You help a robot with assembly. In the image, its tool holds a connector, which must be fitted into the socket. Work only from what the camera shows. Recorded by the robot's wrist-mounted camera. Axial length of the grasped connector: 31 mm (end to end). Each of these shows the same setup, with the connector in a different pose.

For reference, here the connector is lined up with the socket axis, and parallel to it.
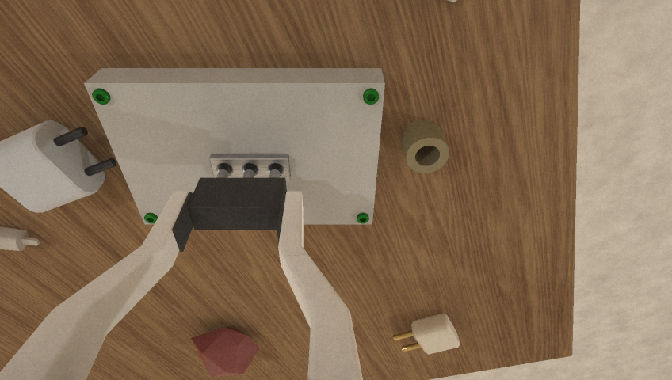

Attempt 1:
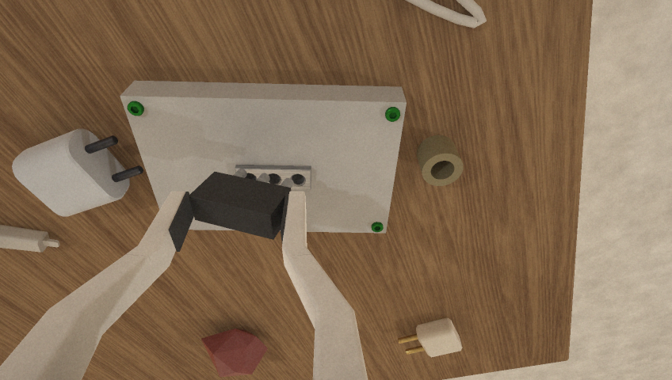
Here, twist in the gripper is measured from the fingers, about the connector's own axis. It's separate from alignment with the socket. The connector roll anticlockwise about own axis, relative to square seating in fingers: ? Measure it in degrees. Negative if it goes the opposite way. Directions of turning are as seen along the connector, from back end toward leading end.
-1

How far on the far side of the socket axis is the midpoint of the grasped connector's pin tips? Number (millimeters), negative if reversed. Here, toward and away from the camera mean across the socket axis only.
-6.9

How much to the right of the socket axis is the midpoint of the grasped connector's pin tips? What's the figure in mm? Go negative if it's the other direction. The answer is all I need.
-4.0

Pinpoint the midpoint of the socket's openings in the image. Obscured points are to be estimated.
(273, 179)

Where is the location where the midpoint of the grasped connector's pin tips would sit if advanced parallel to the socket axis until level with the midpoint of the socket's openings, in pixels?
(267, 167)
